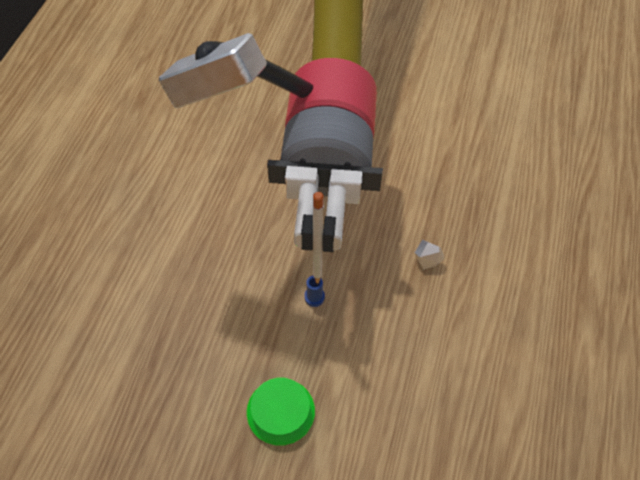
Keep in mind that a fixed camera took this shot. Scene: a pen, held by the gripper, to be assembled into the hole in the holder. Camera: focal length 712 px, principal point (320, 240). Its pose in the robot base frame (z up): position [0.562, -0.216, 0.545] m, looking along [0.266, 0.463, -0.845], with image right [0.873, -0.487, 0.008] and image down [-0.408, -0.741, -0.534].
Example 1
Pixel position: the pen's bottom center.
(317, 284)

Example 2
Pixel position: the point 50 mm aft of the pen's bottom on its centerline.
(317, 252)

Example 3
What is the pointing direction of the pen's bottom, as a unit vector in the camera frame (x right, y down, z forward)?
[-0.01, 0.54, 0.84]

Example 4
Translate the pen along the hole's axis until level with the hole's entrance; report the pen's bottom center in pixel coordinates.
(317, 291)

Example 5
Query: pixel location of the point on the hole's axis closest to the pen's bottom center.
(314, 275)

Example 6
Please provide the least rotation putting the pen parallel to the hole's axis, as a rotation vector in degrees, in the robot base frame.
[0, 0, 0]

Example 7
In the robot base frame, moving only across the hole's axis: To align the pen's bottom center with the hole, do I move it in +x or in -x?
+x

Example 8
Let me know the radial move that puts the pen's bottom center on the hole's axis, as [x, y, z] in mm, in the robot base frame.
[2.0, 8.4, 0.0]

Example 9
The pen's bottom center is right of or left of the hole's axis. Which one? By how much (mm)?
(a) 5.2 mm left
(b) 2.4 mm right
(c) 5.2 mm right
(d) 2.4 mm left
b

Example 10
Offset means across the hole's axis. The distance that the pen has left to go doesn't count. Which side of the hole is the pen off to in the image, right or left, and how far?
Right, 2.4 mm

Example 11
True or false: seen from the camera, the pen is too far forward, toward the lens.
True

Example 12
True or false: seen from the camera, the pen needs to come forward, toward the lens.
False

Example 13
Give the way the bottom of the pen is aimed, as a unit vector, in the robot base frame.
[0.00, 0.00, -1.00]
